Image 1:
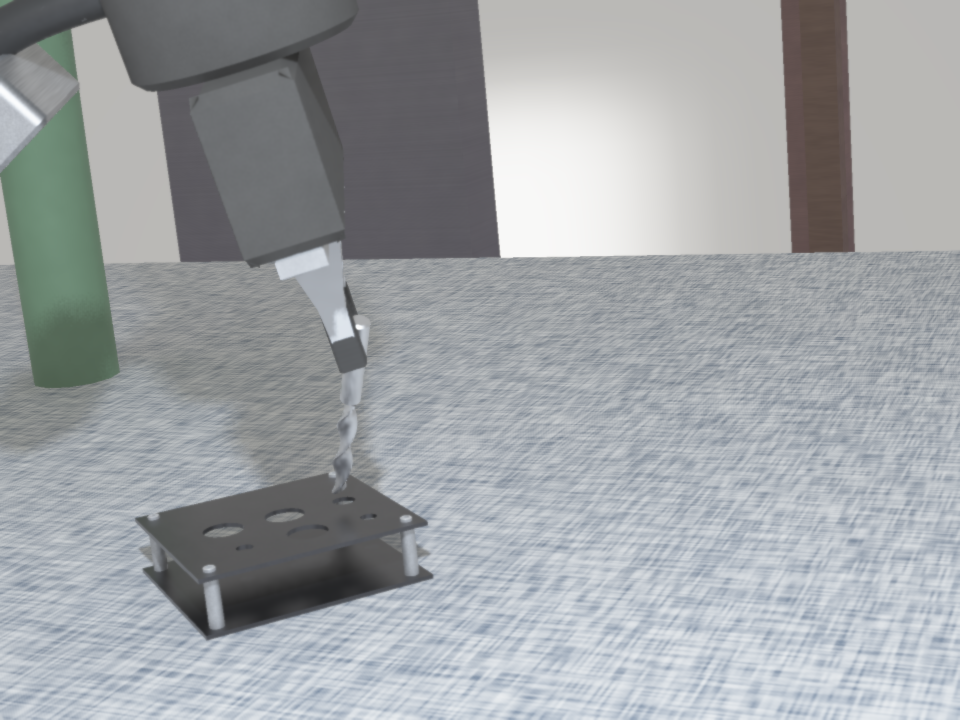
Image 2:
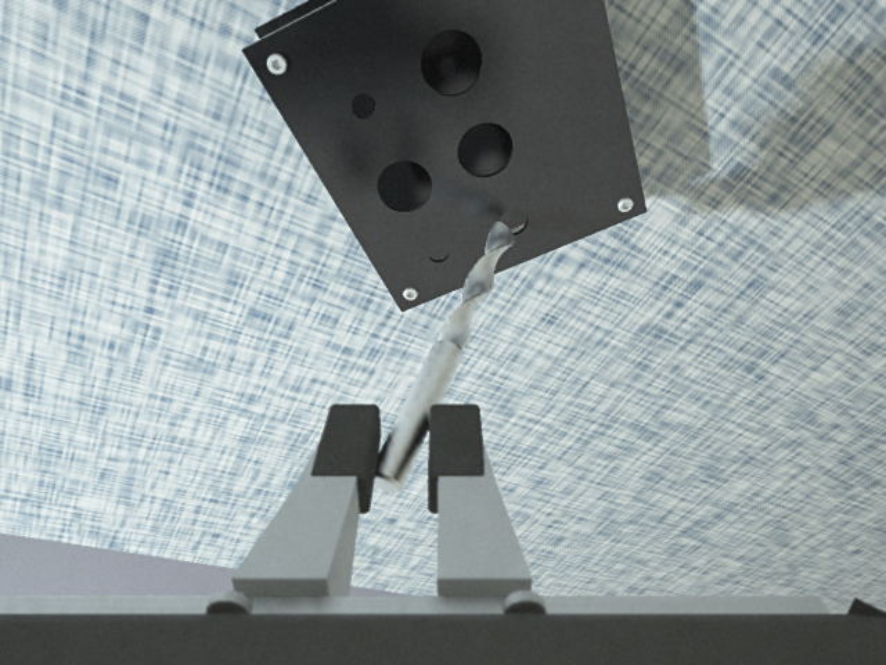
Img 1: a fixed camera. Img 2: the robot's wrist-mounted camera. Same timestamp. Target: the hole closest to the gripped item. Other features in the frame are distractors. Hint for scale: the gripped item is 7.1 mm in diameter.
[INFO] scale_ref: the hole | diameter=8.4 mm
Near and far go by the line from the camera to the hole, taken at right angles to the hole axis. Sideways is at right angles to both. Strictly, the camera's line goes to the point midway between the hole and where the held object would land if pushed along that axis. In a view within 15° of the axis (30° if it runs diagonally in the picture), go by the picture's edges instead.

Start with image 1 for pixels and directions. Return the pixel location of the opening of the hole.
(343, 500)
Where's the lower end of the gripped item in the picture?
(339, 488)
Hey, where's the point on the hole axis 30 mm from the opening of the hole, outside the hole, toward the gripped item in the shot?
(334, 420)
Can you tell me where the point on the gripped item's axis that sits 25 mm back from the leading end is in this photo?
(345, 437)
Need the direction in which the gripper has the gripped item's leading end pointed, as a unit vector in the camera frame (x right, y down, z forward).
[-0.14, 0.76, 0.64]
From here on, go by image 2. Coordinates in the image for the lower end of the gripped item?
(504, 230)
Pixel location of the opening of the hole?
(513, 222)
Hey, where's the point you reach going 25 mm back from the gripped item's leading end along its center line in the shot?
(474, 295)
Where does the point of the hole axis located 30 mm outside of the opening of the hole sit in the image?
(538, 284)
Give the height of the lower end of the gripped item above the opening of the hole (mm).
5.8
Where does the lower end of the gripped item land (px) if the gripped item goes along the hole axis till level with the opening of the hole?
(500, 220)
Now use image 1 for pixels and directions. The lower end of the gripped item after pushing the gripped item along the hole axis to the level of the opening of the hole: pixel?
(341, 504)
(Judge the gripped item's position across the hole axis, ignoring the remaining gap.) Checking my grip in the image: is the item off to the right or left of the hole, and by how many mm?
Left, 1.1 mm
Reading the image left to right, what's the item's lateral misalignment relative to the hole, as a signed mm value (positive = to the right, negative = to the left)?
-1.1 mm
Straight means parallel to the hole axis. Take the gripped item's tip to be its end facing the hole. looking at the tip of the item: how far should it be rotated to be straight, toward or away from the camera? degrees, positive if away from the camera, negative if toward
-28.2°
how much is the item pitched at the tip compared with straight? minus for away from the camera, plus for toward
-28.2°
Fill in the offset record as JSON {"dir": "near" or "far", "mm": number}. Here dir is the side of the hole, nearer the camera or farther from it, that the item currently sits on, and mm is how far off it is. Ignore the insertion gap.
{"dir": "near", "mm": 3.5}
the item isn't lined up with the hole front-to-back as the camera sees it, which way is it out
forward, toward the camera
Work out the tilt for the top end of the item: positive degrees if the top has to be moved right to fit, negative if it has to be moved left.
-9.7°
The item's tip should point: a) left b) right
b
